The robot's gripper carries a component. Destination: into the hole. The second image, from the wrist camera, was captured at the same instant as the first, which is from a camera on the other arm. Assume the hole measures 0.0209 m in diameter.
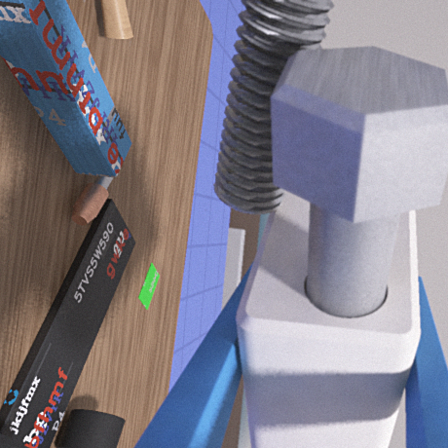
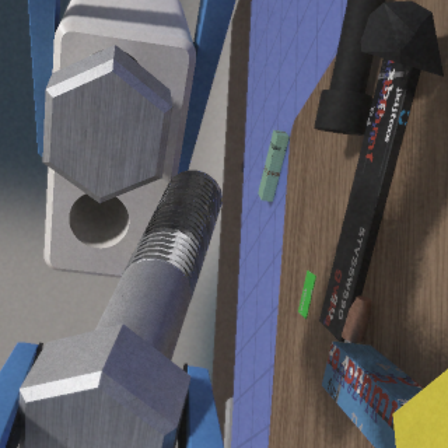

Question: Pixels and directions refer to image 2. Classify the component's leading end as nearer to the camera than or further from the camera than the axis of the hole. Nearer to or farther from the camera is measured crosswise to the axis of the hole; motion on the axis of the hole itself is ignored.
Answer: Nearer
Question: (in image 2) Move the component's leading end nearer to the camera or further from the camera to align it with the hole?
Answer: Further
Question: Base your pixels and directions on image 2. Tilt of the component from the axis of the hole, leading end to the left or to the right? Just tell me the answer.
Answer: Right
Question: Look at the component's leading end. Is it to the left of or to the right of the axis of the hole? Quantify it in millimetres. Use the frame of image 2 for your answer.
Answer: Right, 32.5 mm
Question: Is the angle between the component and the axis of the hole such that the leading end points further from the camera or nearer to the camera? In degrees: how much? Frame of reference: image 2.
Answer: Nearer, 1 degree
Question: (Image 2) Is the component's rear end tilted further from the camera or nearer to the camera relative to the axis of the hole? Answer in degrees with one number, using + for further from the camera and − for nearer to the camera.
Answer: 1
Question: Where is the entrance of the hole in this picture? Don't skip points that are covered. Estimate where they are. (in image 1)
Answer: (357,189)
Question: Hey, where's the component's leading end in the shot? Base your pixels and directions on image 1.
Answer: (248,195)
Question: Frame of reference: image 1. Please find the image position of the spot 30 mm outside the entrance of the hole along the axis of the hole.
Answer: (368,93)
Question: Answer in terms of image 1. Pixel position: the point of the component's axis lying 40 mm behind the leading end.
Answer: (277,54)
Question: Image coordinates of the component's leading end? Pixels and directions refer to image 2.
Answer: (193,197)
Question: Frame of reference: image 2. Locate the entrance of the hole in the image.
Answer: (99,220)
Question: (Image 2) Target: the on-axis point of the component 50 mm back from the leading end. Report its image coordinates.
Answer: (165,266)
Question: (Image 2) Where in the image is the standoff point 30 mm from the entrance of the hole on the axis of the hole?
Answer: (94,259)
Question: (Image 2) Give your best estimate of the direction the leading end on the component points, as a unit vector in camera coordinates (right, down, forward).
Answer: [0.20, -0.60, 0.77]
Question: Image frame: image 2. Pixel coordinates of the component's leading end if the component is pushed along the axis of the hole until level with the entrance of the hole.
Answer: (193,195)
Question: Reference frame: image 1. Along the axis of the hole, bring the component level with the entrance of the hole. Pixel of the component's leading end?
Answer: (249,201)
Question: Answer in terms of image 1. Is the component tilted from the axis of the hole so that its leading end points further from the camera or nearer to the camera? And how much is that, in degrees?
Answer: Nearer, 1 degree
